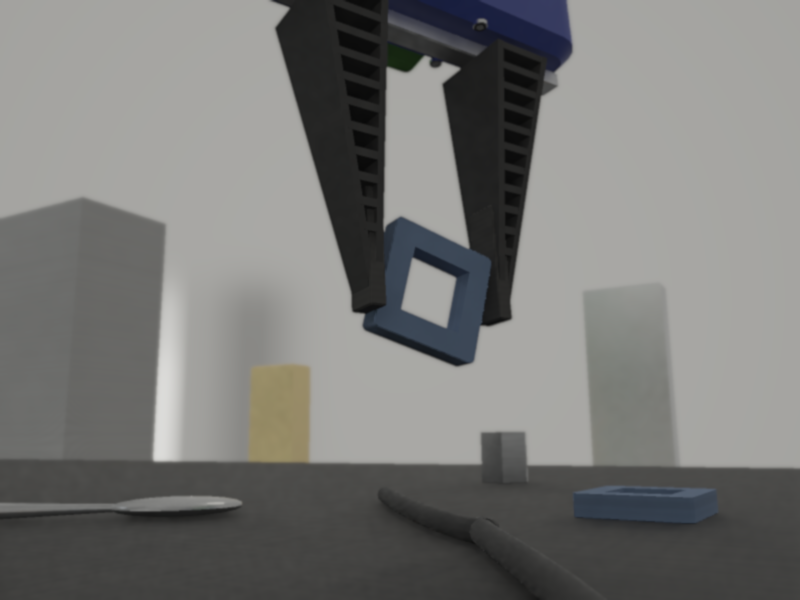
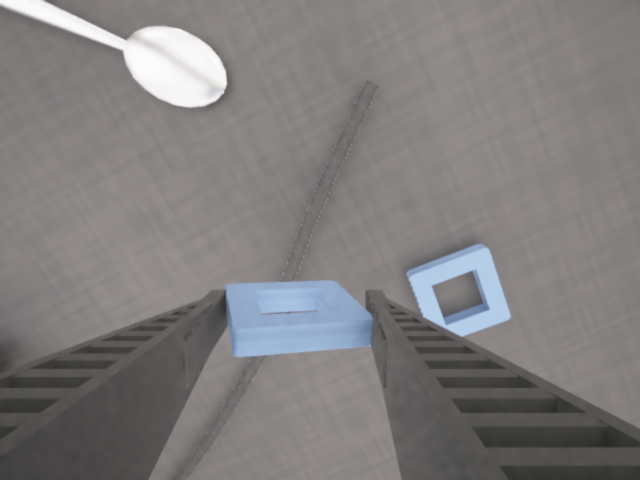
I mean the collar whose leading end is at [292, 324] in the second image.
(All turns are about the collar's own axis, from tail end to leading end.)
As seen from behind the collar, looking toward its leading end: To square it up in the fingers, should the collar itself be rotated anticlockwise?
no
